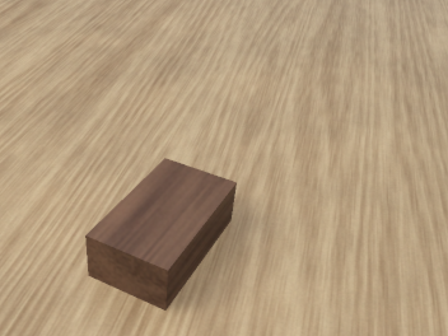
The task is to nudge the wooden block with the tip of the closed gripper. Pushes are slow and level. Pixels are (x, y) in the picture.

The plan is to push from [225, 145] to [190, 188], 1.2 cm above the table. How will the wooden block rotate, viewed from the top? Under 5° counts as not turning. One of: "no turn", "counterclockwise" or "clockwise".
no turn
